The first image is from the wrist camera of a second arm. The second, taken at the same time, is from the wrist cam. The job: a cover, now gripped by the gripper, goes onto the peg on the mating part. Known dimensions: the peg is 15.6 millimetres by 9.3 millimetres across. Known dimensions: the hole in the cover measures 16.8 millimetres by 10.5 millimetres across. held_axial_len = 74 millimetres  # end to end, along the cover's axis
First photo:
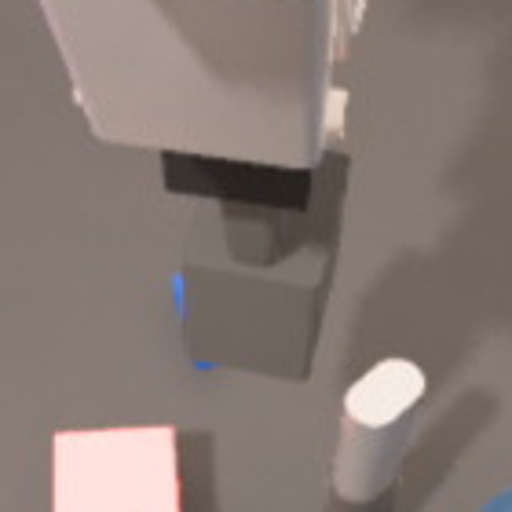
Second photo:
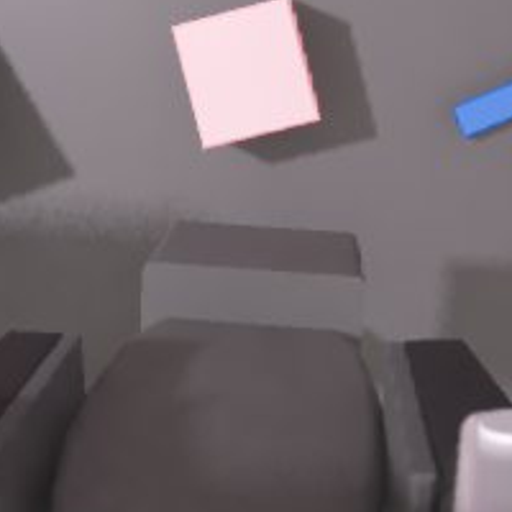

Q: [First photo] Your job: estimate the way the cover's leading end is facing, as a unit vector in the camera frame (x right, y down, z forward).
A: [-0.04, 0.48, 0.88]

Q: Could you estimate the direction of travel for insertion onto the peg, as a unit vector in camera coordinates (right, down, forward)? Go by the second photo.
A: [0.03, -0.12, 0.99]

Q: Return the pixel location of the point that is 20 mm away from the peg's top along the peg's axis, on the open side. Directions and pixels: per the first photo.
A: (401, 321)

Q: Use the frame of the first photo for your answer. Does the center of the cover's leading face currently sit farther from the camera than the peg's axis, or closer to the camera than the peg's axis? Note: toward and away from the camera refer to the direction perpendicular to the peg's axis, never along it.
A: Farther

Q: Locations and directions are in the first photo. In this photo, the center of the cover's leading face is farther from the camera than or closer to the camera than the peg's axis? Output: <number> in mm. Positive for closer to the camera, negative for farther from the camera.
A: -6

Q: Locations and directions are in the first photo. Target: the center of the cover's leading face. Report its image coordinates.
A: (262, 307)

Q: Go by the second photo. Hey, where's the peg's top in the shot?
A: (229, 408)

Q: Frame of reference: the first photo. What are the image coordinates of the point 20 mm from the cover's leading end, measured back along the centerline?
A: (266, 225)

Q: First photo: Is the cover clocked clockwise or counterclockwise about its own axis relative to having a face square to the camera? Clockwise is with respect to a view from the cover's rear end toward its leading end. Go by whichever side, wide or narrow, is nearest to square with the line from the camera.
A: Clockwise

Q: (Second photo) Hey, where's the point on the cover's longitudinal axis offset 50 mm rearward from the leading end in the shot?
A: (231, 439)

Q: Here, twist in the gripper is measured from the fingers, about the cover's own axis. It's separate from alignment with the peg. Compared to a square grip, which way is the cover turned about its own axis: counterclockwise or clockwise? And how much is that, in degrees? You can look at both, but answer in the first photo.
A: Clockwise, 4°

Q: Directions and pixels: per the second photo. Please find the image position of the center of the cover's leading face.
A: (260, 295)

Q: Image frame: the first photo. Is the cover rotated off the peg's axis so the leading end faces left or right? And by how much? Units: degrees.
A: 0°

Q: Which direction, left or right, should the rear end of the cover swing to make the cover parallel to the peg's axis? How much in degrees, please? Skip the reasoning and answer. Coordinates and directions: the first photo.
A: 0°

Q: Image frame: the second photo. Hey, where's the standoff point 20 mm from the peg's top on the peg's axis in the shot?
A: (217, 462)

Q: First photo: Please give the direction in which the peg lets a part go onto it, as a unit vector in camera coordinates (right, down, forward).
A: [-0.04, 0.48, 0.88]

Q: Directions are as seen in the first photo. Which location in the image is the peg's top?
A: (385, 391)

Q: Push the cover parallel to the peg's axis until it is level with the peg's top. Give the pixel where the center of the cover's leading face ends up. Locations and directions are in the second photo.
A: (264, 275)

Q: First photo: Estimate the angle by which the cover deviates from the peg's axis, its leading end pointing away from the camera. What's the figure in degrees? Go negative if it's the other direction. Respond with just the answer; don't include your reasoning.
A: 0

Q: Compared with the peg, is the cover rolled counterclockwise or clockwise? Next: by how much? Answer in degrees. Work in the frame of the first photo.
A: Counterclockwise, 33°

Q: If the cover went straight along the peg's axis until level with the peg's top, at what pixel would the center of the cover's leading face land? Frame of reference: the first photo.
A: (261, 345)
